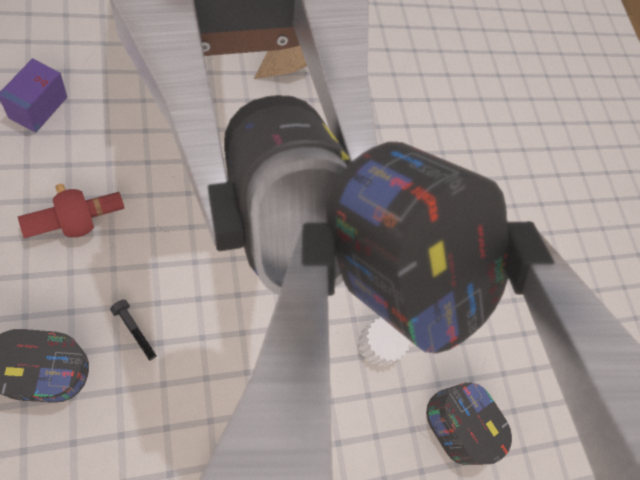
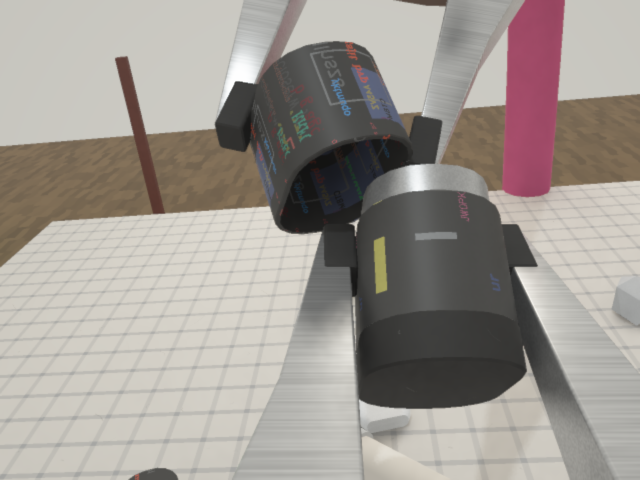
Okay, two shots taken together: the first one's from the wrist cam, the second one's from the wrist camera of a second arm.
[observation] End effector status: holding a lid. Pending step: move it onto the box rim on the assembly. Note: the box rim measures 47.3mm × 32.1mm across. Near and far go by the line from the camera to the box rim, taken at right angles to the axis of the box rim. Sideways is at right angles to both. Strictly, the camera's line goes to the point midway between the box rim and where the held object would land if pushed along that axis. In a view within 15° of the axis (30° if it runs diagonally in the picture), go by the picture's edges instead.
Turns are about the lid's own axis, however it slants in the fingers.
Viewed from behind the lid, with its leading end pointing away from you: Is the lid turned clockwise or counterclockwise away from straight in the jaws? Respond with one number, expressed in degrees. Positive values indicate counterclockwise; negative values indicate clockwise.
16
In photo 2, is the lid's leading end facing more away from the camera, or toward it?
toward
